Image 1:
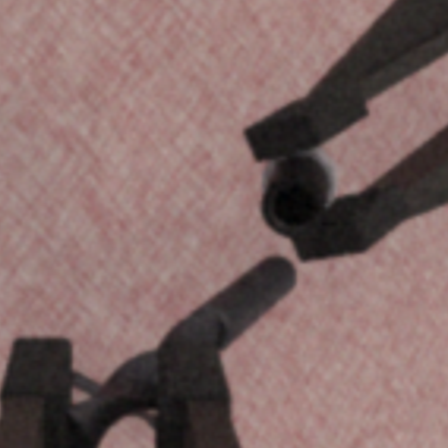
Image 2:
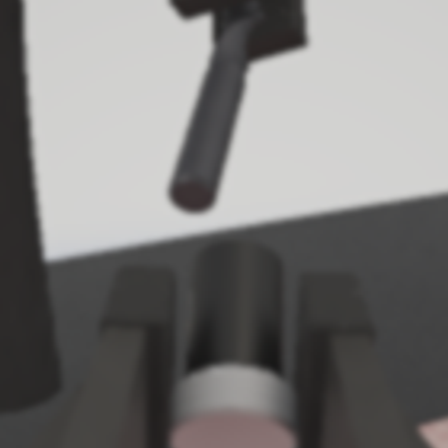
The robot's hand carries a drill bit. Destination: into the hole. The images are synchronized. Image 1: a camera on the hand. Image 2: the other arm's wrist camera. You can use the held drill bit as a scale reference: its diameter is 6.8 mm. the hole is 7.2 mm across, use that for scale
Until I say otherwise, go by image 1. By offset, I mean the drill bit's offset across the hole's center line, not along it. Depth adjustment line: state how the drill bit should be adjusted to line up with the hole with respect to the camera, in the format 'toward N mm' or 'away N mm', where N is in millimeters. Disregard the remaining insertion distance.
toward 8 mm
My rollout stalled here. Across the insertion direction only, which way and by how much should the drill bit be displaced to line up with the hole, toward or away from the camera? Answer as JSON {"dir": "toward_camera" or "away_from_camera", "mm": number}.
{"dir": "toward_camera", "mm": 8}
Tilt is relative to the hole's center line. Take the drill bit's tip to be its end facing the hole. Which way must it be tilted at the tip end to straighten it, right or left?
left
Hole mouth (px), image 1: [293, 207]
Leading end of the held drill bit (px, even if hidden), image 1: [278, 274]
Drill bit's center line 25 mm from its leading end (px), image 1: [223, 319]
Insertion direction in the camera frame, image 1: [0.19, -0.41, 0.89]
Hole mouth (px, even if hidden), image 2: [237, 268]
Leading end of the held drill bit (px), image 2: [191, 197]
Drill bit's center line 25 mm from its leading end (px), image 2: [220, 97]
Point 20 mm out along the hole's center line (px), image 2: [239, 148]
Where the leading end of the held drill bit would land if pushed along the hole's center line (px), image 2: [186, 287]
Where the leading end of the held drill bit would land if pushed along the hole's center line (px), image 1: [284, 248]
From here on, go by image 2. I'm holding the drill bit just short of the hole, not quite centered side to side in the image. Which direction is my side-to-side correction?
Rightward.
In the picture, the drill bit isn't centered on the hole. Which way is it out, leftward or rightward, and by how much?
Leftward, 6 mm
